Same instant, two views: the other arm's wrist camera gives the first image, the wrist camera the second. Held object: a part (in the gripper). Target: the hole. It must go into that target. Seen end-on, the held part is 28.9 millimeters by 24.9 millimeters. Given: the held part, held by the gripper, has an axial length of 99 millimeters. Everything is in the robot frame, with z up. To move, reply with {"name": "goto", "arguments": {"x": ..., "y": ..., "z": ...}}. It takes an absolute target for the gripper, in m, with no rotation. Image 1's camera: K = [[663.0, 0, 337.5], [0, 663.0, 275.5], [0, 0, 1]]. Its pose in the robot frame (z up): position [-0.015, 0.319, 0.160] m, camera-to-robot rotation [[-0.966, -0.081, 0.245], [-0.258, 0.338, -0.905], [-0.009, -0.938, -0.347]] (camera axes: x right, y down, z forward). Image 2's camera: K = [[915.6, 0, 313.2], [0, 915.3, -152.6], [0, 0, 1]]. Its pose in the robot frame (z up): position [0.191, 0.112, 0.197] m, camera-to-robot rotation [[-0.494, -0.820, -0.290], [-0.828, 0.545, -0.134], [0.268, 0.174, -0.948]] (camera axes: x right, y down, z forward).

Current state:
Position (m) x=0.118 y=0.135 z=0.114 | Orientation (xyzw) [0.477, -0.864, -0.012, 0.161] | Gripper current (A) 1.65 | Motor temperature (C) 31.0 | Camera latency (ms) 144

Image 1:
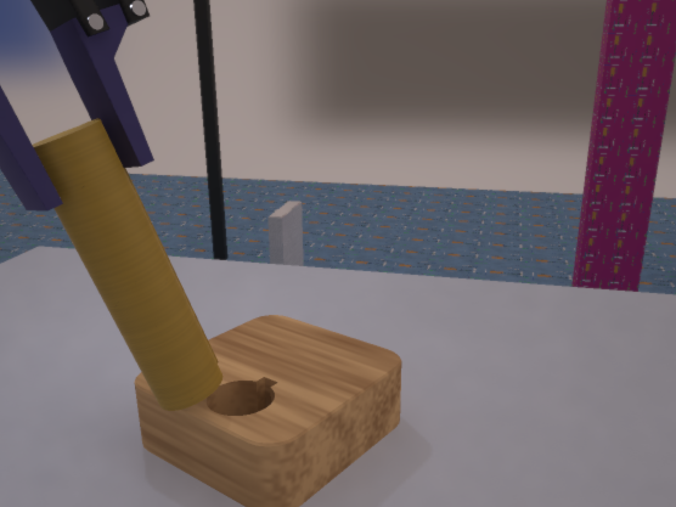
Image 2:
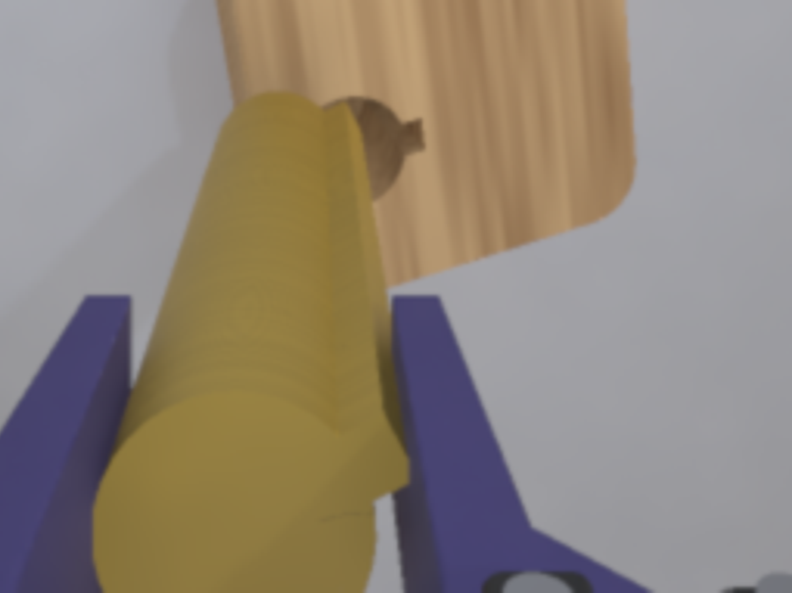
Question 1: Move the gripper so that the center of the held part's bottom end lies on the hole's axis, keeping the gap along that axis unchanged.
{"name": "goto", "arguments": {"x": 0.104, "y": 0.124, "z": 0.114}}
